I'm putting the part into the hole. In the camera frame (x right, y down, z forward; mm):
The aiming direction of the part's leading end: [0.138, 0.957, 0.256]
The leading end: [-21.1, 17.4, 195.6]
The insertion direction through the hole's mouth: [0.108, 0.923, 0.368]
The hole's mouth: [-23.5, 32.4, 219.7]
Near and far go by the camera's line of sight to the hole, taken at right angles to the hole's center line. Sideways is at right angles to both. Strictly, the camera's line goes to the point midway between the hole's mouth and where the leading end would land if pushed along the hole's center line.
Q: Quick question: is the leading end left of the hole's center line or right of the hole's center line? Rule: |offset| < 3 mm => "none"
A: none

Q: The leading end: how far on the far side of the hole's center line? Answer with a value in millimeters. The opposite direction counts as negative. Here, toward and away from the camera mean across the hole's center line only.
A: -17.4

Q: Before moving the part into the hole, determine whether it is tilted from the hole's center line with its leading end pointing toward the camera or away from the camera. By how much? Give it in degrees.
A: Toward, 6.9°

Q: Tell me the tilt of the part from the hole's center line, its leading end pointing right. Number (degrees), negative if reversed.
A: 0.6
